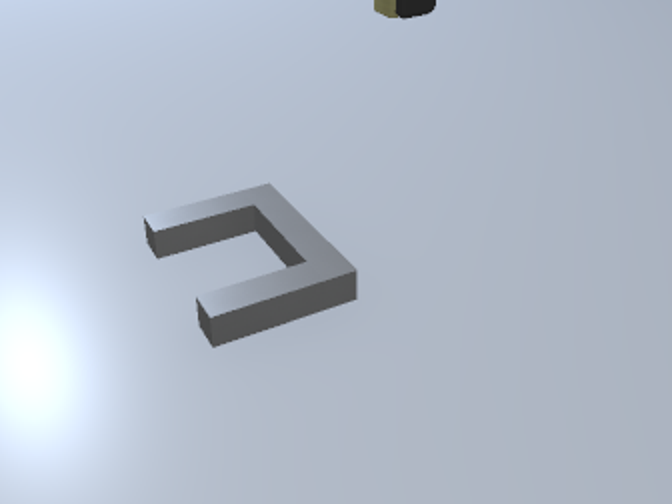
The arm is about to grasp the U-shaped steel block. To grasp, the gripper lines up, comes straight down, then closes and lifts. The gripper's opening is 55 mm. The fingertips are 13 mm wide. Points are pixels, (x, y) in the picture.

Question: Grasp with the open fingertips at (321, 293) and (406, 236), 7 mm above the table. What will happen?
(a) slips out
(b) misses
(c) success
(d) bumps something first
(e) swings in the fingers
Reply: d
